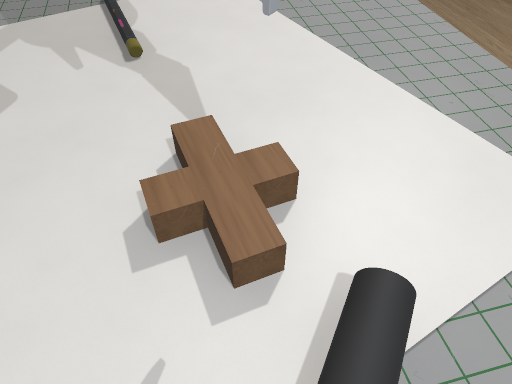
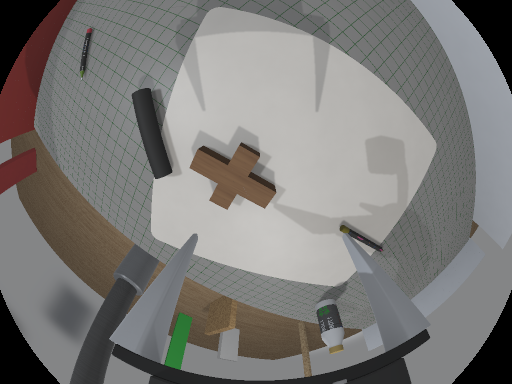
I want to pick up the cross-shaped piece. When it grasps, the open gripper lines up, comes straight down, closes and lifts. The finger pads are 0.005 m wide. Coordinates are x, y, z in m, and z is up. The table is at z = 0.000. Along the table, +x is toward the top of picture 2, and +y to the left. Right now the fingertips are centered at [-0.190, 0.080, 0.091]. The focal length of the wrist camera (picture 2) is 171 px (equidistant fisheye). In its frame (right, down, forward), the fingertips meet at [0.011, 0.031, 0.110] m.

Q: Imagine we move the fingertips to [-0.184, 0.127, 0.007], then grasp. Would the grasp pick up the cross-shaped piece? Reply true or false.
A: true
